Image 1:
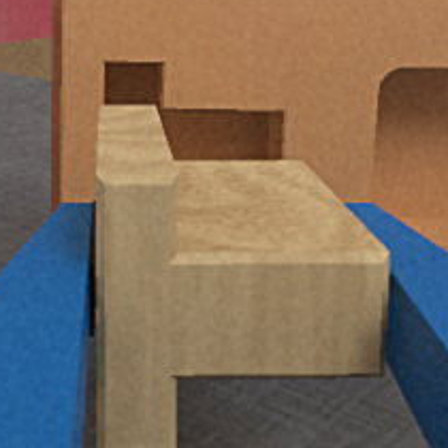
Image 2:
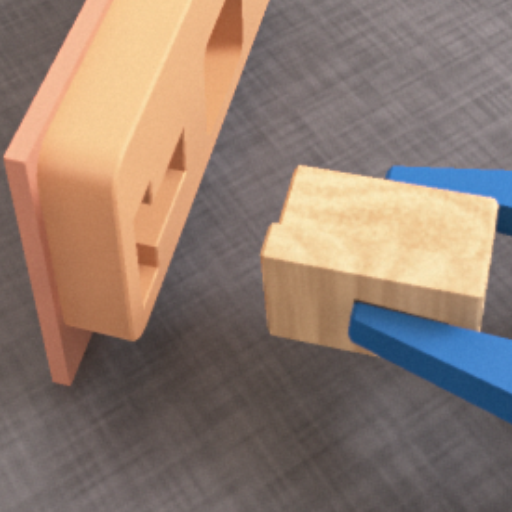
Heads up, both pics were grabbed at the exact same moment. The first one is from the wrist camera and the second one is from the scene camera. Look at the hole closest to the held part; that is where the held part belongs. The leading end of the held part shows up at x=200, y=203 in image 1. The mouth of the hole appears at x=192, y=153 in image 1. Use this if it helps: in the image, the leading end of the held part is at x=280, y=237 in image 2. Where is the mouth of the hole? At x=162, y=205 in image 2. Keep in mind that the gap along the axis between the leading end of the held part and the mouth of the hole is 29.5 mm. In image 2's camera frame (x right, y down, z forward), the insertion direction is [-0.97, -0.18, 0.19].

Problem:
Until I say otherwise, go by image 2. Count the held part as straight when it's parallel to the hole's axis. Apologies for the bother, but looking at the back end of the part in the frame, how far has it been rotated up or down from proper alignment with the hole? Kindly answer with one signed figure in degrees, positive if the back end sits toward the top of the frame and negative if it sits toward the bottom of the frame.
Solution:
+2°
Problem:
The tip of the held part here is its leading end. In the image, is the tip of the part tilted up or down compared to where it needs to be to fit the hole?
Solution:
down
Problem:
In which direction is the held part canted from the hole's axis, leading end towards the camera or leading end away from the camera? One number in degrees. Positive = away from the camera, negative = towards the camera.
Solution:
2
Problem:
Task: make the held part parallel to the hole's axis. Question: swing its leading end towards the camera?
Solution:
yes
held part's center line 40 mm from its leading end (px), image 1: x=233, y=291
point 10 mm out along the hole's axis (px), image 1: x=196, y=168
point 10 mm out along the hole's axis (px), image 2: x=202, y=214
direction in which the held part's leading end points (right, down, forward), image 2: [-0.97, -0.13, 0.22]
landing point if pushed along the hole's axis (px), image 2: x=161, y=210
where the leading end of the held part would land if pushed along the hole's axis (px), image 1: x=186, y=155
